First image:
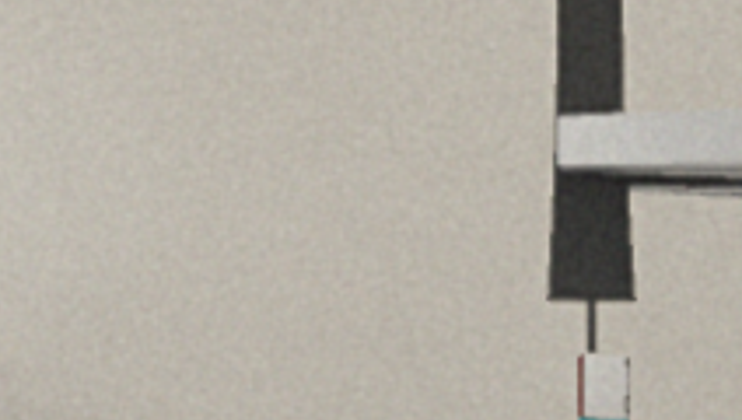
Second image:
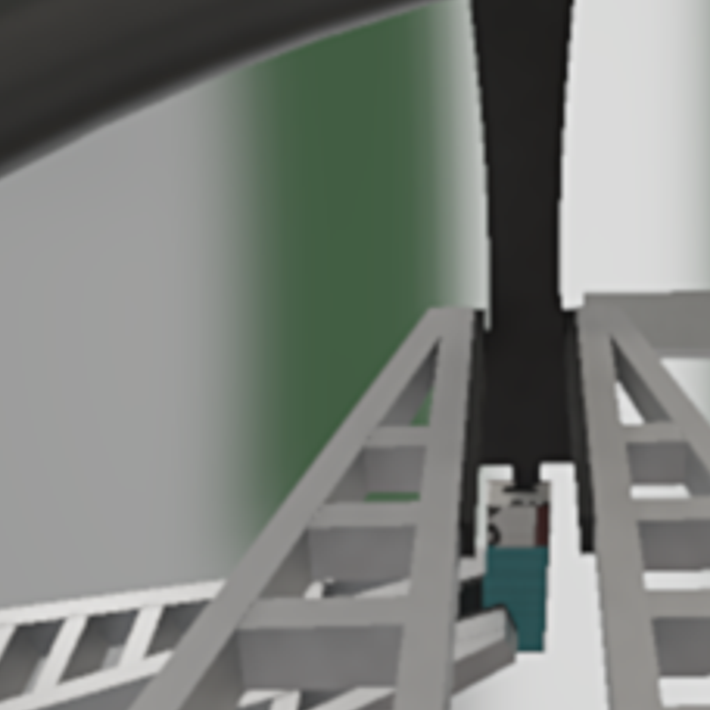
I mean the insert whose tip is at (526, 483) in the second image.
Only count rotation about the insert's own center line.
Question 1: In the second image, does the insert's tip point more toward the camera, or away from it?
Away
